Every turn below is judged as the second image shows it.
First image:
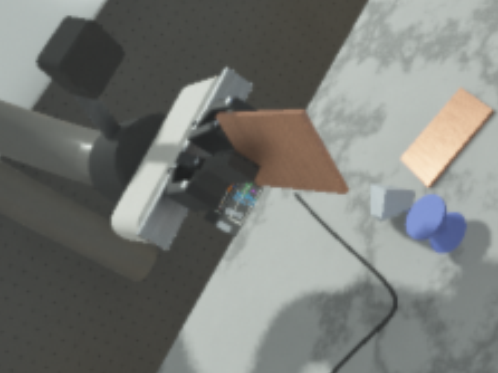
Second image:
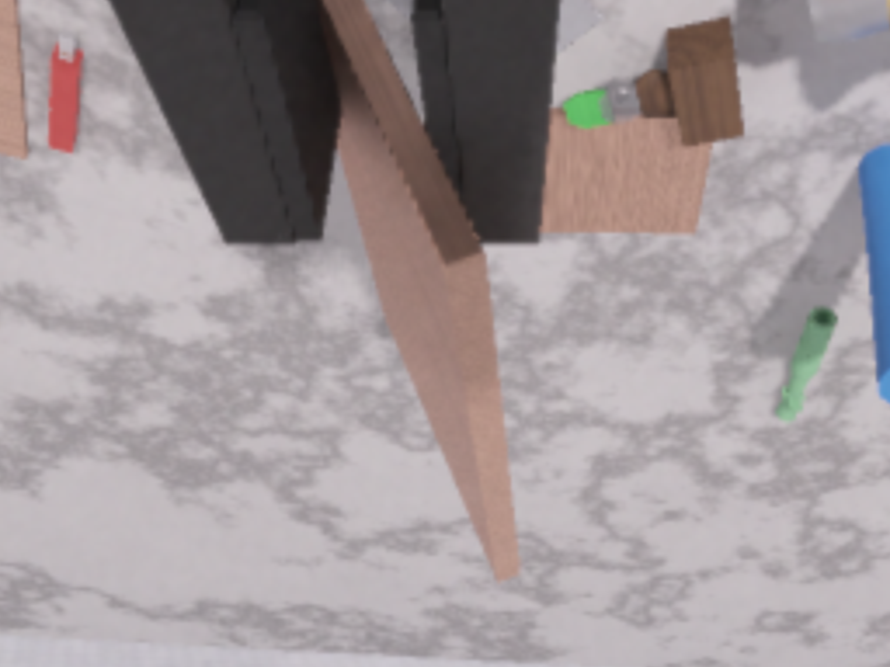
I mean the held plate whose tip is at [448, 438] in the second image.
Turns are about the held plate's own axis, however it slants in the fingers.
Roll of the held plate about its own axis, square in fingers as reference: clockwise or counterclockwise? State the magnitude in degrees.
counterclockwise, 23.0°
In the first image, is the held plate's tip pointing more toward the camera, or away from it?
toward
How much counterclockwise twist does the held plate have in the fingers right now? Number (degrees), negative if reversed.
23.0
